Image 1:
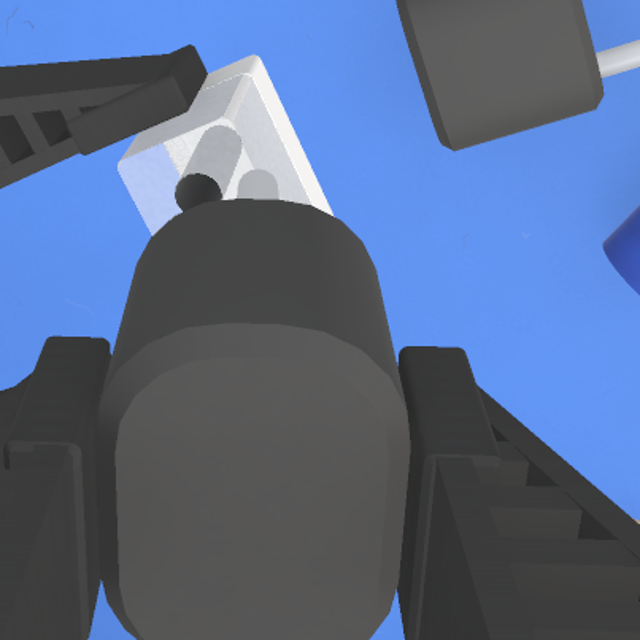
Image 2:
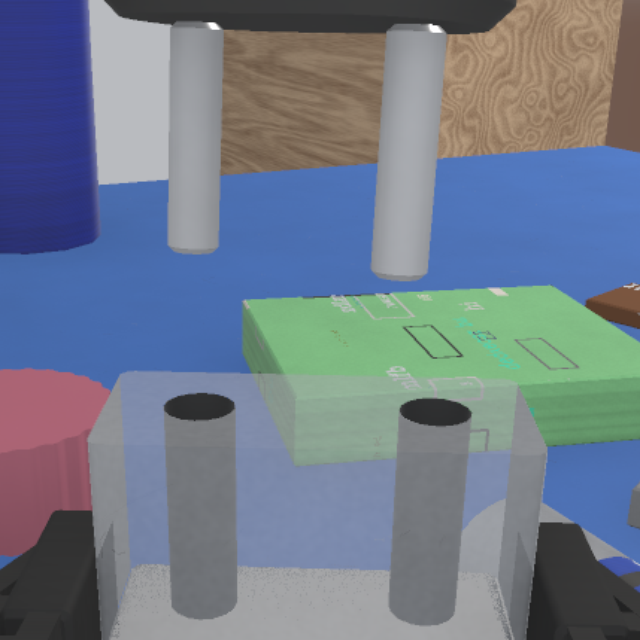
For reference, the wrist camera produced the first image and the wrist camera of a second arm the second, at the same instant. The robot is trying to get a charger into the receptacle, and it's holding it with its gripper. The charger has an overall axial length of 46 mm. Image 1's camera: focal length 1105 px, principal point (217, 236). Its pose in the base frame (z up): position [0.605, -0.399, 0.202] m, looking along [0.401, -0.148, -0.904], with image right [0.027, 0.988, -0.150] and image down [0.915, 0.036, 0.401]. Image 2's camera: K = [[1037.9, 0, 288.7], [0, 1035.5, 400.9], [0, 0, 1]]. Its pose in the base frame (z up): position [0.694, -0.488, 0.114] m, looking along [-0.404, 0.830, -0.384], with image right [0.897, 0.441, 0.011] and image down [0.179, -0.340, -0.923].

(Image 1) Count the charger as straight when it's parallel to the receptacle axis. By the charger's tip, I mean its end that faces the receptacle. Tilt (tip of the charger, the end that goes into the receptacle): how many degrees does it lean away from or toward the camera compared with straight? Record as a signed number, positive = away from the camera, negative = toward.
3°

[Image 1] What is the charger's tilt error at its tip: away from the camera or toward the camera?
The tip is off by 3° away from the camera.

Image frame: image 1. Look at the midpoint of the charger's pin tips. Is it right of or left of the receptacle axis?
right

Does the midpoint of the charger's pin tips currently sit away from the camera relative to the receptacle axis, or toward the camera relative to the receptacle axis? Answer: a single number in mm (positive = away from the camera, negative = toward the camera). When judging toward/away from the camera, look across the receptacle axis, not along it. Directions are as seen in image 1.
-6

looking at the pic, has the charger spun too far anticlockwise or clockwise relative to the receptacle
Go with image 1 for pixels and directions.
clockwise

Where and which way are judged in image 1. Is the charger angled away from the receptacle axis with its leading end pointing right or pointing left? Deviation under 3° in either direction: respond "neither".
left

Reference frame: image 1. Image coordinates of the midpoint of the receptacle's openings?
(232, 262)

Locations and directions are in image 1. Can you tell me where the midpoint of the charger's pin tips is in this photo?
(256, 266)

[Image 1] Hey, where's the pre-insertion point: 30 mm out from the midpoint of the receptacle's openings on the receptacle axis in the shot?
(189, 391)

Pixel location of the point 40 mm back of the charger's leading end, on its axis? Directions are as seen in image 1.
(250, 476)

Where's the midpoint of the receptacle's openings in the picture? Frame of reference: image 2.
(317, 409)

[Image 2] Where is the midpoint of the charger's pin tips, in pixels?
(290, 263)

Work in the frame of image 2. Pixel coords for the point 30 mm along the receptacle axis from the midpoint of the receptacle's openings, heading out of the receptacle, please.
(325, 12)

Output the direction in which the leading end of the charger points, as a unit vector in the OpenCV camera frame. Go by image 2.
[-0.04, 0.96, 0.28]

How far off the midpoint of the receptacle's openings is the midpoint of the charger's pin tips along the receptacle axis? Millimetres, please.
10 mm

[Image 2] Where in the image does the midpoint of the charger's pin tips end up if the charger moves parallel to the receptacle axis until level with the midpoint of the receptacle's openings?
(289, 382)

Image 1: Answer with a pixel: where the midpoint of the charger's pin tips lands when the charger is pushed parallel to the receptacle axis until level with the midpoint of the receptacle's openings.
(266, 229)

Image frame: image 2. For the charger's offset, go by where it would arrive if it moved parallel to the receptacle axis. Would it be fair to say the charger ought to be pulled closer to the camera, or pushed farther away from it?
pulled

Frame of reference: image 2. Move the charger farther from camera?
No

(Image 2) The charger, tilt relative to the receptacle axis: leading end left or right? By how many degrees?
left, 2°

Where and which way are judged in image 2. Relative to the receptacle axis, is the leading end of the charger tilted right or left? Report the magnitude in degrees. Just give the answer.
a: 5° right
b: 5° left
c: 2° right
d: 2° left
d

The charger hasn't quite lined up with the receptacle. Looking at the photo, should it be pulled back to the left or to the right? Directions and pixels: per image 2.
It should be pulled back to the right.

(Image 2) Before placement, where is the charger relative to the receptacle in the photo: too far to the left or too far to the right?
It's too far to the left.
